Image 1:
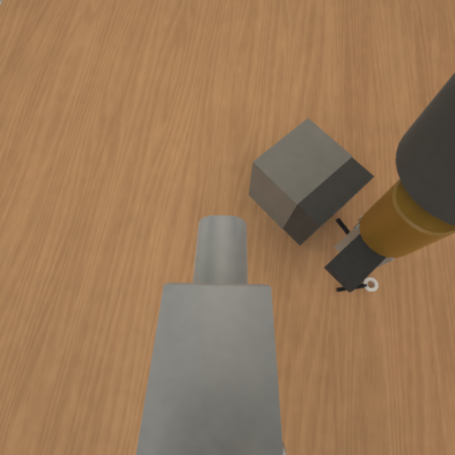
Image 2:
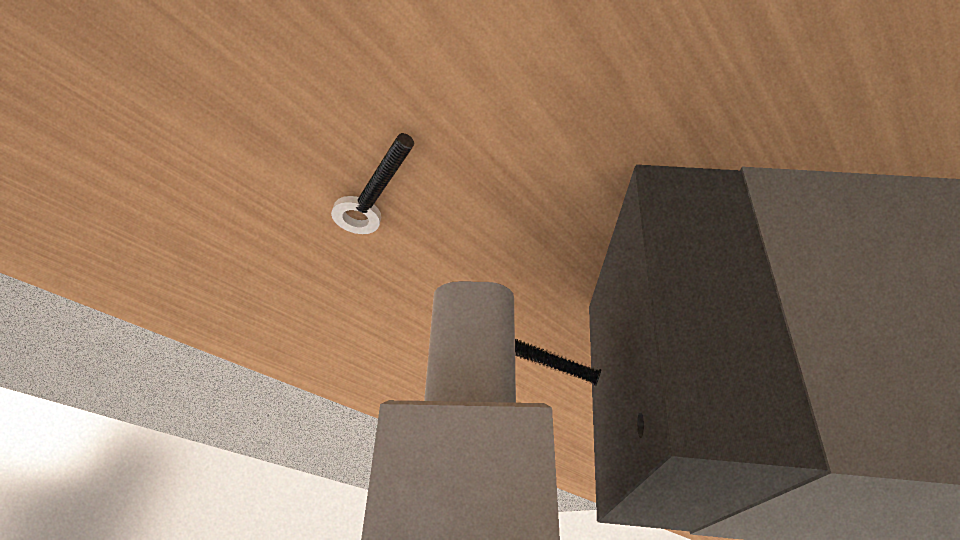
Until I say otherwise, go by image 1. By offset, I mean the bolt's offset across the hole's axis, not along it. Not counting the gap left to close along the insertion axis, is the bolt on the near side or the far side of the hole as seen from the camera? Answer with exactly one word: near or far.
far
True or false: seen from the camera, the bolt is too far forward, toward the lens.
False
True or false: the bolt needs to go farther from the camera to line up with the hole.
False
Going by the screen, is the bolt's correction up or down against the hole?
The correction is down on the screen.
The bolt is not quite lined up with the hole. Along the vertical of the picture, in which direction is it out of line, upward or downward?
Upward
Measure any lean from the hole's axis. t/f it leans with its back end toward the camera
false
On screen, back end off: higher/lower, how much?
Lower, 7°
